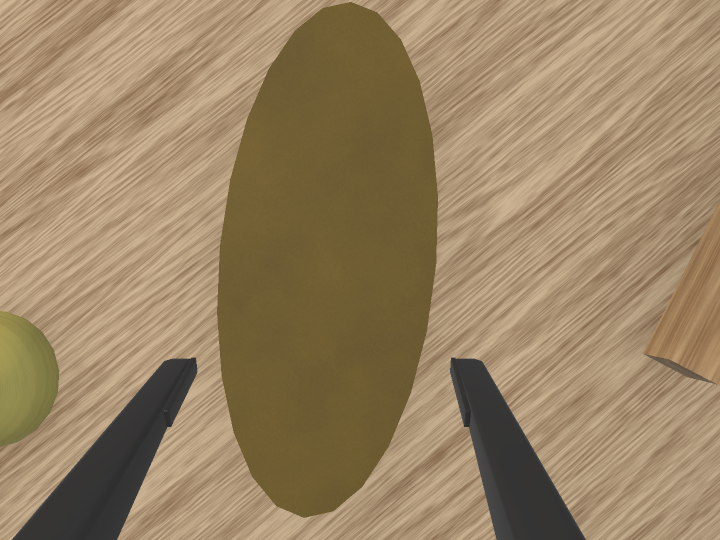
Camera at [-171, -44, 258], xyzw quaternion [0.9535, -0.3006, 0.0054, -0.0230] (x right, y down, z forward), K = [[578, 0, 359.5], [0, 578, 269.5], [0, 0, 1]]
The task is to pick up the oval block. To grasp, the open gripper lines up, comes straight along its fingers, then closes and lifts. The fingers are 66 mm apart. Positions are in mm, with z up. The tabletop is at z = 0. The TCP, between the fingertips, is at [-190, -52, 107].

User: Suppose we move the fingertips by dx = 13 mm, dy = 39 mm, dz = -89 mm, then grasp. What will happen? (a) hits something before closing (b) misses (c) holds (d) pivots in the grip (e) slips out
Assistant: a

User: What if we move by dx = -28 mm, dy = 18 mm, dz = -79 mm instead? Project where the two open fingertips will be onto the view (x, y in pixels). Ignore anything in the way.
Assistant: [169, 343] and [335, 343]

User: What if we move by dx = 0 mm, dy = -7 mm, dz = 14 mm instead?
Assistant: [196, 395] and [476, 395]

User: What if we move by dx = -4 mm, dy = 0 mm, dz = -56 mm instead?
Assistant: [233, 352] and [417, 352]

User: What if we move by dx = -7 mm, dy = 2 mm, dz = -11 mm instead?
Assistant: [182, 367] and [418, 367]

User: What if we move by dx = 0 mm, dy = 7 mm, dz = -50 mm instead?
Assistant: [225, 330] and [415, 330]

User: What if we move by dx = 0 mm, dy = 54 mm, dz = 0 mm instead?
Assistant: [81, 195] and [331, 194]

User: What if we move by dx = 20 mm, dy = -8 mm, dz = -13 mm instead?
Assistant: [283, 340] and [515, 340]
